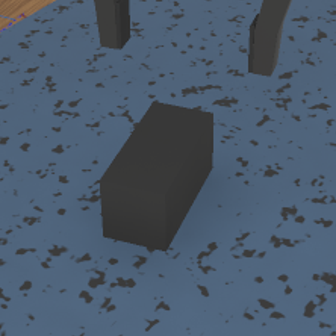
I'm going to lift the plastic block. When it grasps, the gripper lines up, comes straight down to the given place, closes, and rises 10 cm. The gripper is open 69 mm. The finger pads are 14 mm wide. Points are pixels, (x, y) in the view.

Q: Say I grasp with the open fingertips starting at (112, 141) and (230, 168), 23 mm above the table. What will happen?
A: It's held firmly, and lifts cleanly.
